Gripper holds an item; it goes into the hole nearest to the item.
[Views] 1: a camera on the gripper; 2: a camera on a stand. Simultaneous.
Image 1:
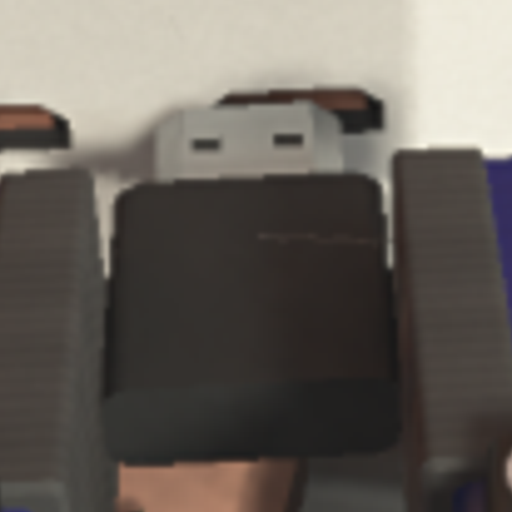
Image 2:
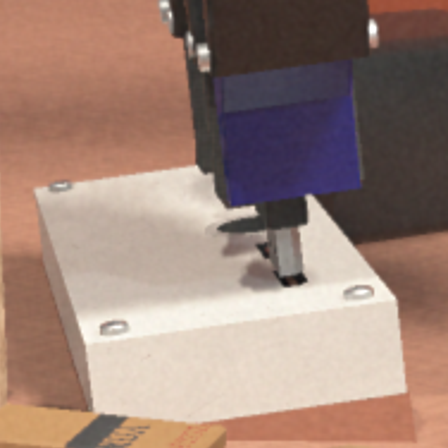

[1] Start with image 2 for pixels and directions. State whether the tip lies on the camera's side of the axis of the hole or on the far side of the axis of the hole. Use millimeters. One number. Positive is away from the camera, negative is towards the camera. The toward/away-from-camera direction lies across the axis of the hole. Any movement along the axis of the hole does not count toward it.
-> 3
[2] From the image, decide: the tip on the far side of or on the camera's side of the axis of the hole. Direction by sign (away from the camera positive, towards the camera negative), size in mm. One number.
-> 3
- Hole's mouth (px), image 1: (293, 113)
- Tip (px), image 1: (248, 125)
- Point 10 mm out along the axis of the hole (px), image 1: (297, 208)
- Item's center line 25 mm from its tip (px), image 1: (252, 391)
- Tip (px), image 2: (287, 267)
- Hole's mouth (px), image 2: (291, 277)
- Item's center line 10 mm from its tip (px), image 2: (281, 212)
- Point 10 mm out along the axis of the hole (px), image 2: (284, 222)
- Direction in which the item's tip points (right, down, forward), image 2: [0.12, 0.97, 0.22]
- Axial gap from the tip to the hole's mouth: 1 mm
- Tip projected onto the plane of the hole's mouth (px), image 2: (288, 273)
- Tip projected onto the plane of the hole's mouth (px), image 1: (248, 116)
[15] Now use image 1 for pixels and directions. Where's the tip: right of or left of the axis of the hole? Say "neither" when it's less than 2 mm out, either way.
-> Left
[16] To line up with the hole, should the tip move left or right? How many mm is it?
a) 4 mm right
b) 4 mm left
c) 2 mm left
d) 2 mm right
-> a
